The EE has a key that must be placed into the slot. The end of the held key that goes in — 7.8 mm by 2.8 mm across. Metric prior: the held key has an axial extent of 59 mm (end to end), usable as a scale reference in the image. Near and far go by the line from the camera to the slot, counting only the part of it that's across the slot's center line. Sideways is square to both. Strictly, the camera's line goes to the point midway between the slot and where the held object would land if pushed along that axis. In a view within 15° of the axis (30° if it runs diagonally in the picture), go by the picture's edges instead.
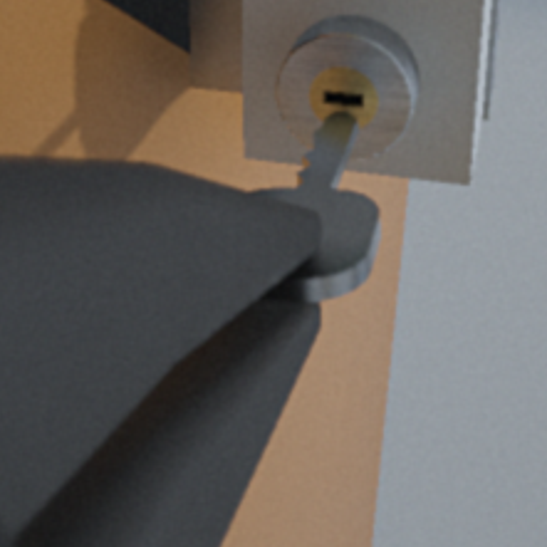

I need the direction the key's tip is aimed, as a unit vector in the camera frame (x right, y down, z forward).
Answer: [0.20, -0.33, 0.92]
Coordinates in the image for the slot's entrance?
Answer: (343, 99)
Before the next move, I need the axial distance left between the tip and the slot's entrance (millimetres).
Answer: 2.3 mm
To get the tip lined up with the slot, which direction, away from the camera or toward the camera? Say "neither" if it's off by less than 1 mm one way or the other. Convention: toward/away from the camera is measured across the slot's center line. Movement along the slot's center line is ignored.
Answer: Toward
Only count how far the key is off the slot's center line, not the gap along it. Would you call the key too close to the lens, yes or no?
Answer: No
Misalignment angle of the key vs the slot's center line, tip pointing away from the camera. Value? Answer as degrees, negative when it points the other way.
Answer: 1
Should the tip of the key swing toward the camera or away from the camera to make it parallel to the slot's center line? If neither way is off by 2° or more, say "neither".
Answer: neither
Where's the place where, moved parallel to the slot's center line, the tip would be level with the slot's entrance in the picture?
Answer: (343, 112)
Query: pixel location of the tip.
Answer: (340, 117)
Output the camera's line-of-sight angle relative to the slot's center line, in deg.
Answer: 28°
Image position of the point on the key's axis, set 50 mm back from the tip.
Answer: (282, 256)
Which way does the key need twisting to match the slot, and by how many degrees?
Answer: Clockwise, 6°
